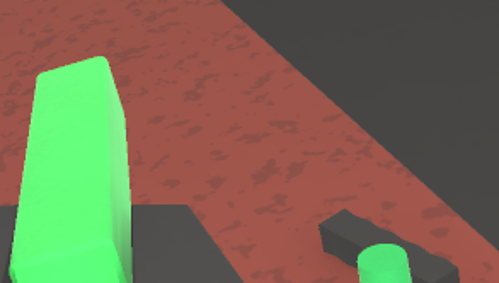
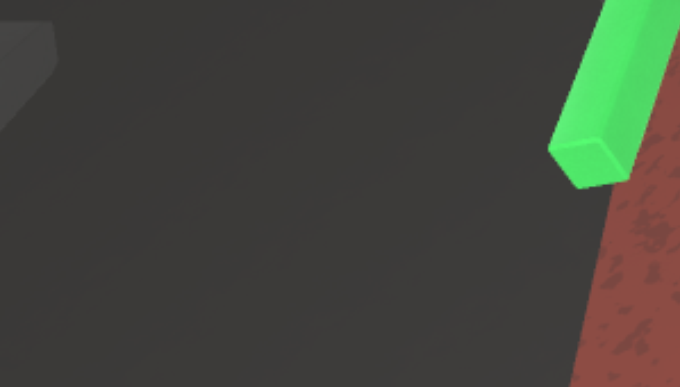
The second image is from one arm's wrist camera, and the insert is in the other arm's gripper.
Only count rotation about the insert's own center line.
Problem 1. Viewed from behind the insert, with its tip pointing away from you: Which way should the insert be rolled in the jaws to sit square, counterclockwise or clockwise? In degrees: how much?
16° clockwise
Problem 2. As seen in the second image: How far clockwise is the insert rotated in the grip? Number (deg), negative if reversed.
+16
